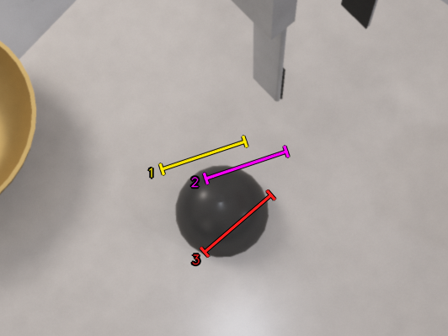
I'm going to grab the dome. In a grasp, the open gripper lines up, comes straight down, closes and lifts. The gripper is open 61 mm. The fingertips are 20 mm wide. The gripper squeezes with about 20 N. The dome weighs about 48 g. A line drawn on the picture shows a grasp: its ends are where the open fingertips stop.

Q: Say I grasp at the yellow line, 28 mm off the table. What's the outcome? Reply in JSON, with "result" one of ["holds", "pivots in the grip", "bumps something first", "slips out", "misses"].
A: {"result": "misses"}
